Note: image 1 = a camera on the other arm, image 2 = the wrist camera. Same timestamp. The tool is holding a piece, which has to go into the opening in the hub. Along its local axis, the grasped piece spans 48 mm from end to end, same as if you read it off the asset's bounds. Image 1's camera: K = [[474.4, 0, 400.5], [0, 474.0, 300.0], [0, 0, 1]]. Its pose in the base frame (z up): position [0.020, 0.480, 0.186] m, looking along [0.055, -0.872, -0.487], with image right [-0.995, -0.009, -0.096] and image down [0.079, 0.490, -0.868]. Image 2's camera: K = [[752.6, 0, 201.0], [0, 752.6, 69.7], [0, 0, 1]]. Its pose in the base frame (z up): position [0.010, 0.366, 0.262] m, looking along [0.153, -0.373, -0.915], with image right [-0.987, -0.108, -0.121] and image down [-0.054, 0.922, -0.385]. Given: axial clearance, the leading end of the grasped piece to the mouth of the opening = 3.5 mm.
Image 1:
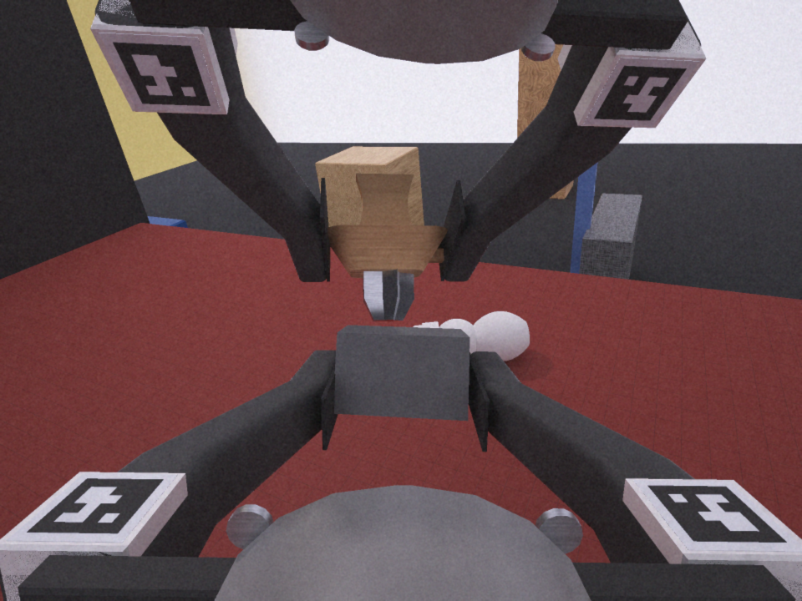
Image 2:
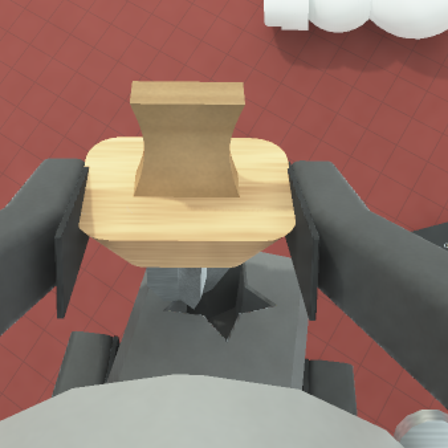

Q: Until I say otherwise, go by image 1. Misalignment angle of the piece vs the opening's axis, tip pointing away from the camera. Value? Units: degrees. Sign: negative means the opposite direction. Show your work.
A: Tip at [386, 320]
30 mm back along its center line: [385, 230]
If it were straight, that would be at [390, 230]
The difference has a component of 0.4 px closer to the camera
At about 0.83 px/mm, that's 0.4 / 0.83 = 0.5 mm
Its back end leans asin(0.5 / 30) = 1° that way, so its tip points farther from the camera
=> 1
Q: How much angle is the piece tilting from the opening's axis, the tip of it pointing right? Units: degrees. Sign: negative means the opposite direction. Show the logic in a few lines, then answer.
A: Tip at [386, 320]
30 mm back along its center line: [385, 230]
If it were straight, that would be at [390, 230]
The difference has a component of 5.6 px left
At about 3.02 px/mm, that's 5.6 / 3.02 = 1.9 mm
Its back end leans asin(1.9 / 30) = 4° that way, so its tip points right
=> 4
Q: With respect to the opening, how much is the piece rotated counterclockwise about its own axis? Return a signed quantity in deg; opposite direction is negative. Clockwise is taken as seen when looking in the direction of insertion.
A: 11
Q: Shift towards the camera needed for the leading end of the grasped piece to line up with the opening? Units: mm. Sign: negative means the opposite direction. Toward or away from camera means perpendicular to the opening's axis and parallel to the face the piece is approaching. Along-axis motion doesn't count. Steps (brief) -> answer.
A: Image 1: tip at [386, 320], opening at [407, 332]
Image 2: tip at [185, 289], opening at [218, 293]
Let g be the gap along the axis, d the offset away from image 1's camera, and s the offset to the right in image 1
s ≈ -6.8 mm
In image 1 it looks 3.7 mm out along the axis: 1.0 g - 0.06 d = 3.7
In image 2 it looks -0.2 mm out along the axis: 0.67 g + 0.74 d + 0.03 s = -0.2
Solving: g = 3.5 mm, d = -3.2 mm
=> -3.2
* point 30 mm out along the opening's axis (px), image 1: [410, 244]
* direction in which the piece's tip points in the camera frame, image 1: [0.02, 0.99, -0.11]
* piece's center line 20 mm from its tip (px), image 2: [186, 215]
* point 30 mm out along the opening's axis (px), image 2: [233, 182]
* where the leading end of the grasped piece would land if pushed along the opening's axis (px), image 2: [184, 301]
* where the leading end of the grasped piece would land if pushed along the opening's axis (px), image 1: [386, 331]
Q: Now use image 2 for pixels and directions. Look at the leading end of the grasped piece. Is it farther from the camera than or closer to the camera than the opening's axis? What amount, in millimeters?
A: 3.2 mm closer
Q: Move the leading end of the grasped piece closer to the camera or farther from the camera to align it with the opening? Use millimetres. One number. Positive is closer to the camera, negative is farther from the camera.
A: -3.2
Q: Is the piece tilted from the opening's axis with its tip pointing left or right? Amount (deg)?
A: 4° right
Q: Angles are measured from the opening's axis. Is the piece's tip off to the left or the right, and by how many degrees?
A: The right, 4°
